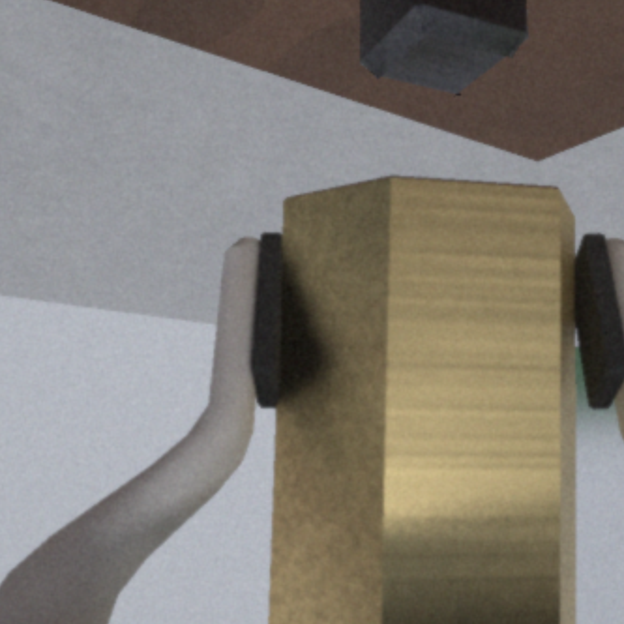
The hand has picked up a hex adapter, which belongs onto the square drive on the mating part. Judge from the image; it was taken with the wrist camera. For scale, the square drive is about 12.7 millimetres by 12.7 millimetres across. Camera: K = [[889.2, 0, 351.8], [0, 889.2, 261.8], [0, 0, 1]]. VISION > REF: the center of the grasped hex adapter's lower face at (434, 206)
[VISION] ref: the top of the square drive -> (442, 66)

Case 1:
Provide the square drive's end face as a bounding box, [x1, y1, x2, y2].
[370, 29, 517, 98]

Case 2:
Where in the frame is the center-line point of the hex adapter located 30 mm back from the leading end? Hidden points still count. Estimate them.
(429, 515)

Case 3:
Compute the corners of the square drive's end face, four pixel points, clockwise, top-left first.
(370, 78), (422, 29), (517, 54), (458, 98)

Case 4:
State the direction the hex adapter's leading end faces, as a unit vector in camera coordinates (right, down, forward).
[0.03, -0.99, 0.12]

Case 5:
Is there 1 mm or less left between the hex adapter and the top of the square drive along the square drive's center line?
no

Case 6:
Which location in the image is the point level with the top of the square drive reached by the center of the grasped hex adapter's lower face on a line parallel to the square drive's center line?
(431, 85)

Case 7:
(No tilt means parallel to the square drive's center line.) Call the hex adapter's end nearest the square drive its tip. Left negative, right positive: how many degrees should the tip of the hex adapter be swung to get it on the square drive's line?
-2°

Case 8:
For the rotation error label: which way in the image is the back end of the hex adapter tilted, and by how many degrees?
Left, 2°

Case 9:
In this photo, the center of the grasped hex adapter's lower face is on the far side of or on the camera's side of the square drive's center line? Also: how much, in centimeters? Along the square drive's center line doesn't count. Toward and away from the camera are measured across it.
far side, 0.39 cm

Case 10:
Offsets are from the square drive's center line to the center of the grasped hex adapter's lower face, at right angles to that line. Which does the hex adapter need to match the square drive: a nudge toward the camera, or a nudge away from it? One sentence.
It needs a nudge toward the camera.

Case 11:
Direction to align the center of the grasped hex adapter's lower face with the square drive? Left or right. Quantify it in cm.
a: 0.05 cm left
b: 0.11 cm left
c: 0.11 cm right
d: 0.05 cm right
c

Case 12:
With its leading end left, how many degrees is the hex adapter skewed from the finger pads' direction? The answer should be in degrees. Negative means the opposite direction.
-1

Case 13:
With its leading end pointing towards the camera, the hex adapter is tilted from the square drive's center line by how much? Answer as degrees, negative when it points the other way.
9

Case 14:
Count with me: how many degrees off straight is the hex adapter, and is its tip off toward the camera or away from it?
9 degrees, toward the camera.

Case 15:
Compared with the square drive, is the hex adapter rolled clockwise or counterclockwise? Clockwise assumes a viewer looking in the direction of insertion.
counterclockwise

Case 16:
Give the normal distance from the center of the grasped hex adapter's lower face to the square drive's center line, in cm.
0.41 cm
